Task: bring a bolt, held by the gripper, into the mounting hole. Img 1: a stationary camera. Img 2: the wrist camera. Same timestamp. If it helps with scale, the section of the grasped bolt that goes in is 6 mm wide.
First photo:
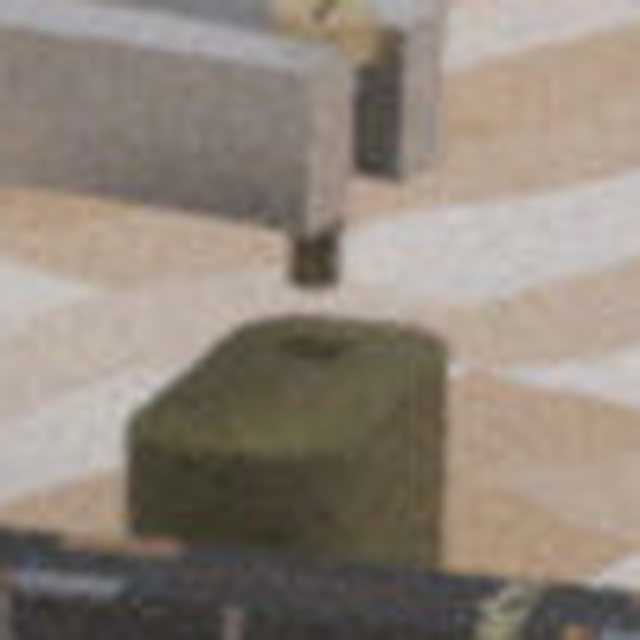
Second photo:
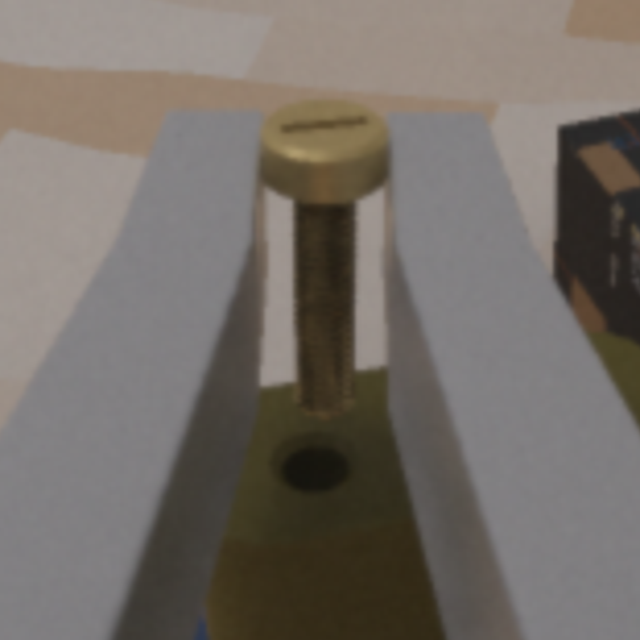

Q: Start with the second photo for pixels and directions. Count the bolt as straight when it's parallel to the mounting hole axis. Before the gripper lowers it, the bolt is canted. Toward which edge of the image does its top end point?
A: Right

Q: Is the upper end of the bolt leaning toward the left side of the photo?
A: No

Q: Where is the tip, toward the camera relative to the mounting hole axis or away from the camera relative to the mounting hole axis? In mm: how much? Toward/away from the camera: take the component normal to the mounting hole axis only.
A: 0.7 mm away

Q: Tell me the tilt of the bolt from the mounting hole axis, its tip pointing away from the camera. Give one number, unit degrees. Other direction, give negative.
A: -2.9
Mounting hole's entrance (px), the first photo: (312, 345)
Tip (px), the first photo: (313, 283)
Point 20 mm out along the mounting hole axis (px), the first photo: (315, 161)
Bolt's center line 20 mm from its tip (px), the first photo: (321, 101)
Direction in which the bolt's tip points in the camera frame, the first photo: [-0.01, 0.96, 0.28]
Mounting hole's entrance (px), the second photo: (314, 461)
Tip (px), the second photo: (324, 400)
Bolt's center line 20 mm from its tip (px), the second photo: (324, 223)
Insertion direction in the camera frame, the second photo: [0.05, 0.89, 0.45]
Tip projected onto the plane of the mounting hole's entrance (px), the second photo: (328, 455)
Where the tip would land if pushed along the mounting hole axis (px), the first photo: (312, 350)

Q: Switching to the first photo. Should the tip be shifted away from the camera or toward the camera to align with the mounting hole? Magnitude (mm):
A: 1.6 mm away

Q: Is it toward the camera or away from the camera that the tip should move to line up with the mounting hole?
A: Away
